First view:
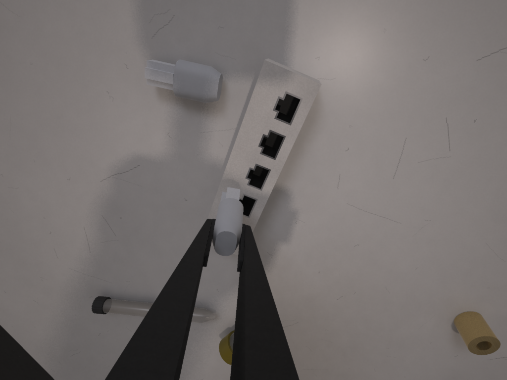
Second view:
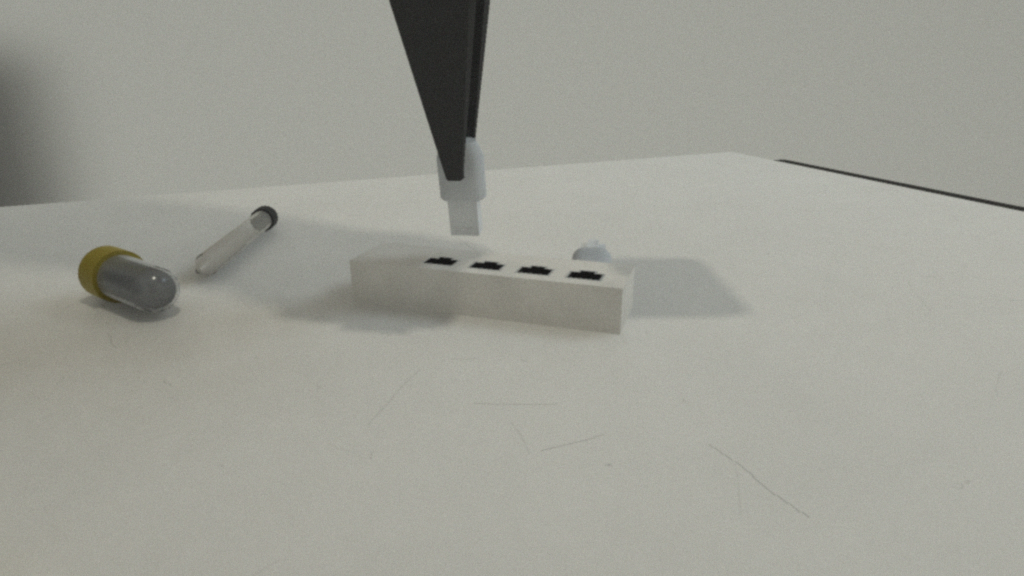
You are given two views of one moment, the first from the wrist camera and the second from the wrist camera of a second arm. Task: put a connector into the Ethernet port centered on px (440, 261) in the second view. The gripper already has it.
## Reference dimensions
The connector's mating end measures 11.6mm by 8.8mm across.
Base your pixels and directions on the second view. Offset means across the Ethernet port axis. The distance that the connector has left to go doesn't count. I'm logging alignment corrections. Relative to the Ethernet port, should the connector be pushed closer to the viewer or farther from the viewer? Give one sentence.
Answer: It should be pushed closer to the viewer.

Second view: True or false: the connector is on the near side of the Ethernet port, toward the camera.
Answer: False

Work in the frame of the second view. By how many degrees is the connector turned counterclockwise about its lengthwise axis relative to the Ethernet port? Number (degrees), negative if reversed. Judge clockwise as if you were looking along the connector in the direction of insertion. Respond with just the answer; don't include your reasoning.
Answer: 9.1

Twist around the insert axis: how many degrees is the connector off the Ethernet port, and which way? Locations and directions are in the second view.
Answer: 9.1°, counterclockwise

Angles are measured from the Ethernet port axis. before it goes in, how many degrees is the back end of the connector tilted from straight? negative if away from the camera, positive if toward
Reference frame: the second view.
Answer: +7.0°

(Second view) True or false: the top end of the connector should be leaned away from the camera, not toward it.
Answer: True

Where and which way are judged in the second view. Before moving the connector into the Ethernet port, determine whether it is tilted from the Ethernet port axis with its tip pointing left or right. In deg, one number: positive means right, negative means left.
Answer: 3.5

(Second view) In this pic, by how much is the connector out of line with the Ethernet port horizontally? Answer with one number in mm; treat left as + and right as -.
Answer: -10.8 mm

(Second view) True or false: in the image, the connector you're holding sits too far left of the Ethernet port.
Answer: False
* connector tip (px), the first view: (232, 197)
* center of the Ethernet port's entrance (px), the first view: (246, 206)
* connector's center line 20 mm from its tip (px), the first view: (229, 219)
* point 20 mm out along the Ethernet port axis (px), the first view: (240, 225)
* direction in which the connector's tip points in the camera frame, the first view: [0.00, -0.50, 0.87]
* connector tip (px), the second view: (467, 232)
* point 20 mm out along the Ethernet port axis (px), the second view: (438, 212)
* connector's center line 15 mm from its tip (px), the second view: (463, 197)
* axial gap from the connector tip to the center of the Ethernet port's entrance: 10.2 mm
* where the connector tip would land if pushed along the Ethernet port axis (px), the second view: (467, 256)
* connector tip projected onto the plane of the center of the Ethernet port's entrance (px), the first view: (235, 188)

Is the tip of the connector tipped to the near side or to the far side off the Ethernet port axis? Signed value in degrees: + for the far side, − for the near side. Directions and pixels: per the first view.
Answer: -0.6
